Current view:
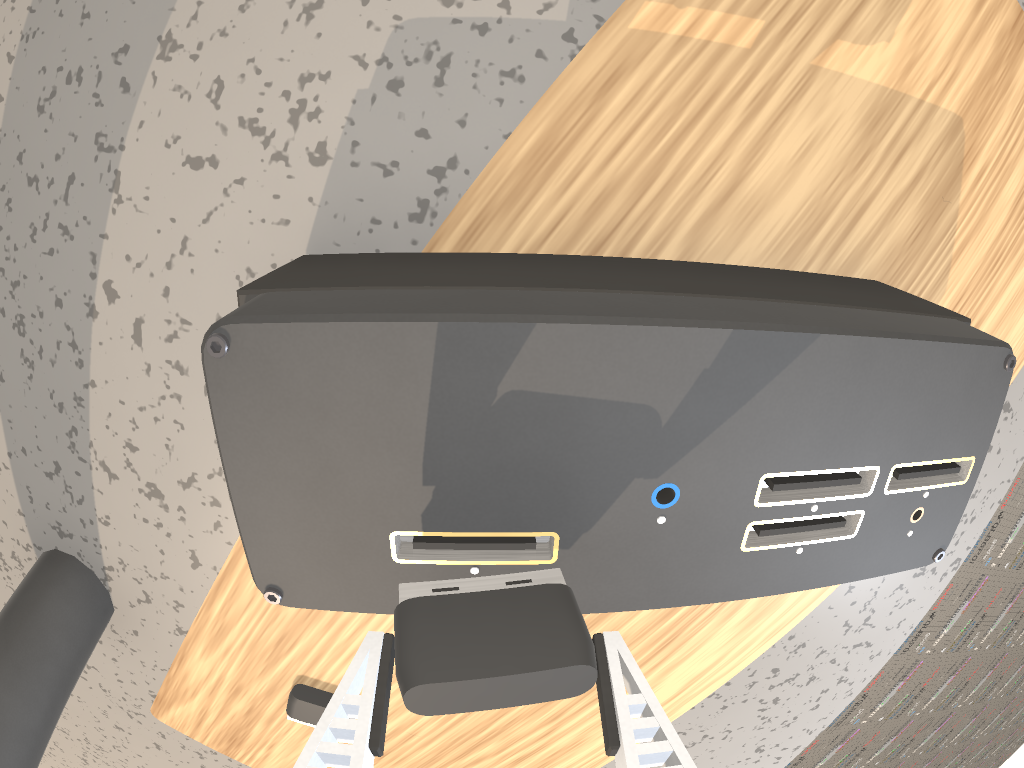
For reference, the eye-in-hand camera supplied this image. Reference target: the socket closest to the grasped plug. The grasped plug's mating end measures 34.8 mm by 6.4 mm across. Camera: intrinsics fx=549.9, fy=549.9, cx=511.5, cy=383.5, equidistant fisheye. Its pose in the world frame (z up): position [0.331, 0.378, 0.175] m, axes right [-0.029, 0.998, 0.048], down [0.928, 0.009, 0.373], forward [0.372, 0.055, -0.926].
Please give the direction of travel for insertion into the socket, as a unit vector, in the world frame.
[0.00, 0.00, -1.00]

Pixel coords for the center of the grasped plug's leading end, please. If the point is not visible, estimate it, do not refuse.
(480, 586)

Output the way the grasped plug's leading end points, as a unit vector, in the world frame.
[-0.03, -0.13, -0.99]

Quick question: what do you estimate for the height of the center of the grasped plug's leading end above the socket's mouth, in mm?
8.5 mm

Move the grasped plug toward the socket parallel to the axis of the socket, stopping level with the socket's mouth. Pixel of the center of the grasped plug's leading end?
(480, 561)

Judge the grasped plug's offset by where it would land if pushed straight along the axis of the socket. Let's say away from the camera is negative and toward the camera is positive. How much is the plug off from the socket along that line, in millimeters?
-3.7 mm

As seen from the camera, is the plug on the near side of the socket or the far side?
far

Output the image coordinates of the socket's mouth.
(474, 548)

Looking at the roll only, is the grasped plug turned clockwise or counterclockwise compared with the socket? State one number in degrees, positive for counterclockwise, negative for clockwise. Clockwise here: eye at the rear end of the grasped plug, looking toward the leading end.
+1

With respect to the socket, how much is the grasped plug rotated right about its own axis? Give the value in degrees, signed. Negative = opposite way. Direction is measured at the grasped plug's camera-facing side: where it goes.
-1

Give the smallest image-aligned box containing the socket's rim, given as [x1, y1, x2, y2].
[394, 534, 554, 560]

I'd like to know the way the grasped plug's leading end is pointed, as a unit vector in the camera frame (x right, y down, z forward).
[-0.18, -0.39, 0.90]

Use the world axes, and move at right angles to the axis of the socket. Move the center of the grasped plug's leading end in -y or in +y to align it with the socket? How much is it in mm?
-y, 1.4 mm

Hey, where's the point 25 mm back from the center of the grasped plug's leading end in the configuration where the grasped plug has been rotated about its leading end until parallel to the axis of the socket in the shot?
(481, 677)

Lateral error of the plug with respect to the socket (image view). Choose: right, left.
Right

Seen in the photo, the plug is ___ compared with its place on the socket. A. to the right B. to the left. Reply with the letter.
A

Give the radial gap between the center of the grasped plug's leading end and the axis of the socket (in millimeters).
4.0 mm
